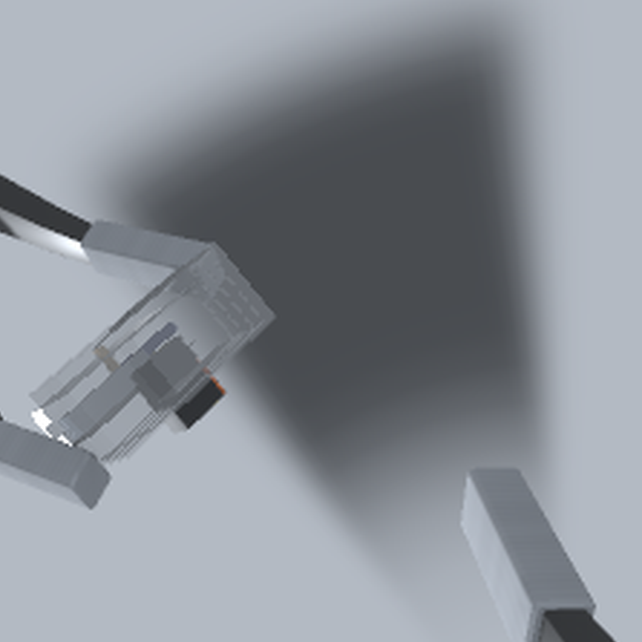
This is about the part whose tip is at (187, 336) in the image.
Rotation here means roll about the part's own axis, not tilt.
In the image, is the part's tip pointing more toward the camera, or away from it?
toward
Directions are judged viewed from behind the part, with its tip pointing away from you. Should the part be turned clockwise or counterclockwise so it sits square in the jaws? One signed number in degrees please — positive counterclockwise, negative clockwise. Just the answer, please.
-17
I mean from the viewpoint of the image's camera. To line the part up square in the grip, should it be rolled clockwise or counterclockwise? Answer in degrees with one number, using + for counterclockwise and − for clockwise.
+17
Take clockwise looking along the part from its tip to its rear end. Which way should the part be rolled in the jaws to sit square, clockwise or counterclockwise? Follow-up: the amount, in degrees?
17° counterclockwise
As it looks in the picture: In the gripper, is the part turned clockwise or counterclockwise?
clockwise
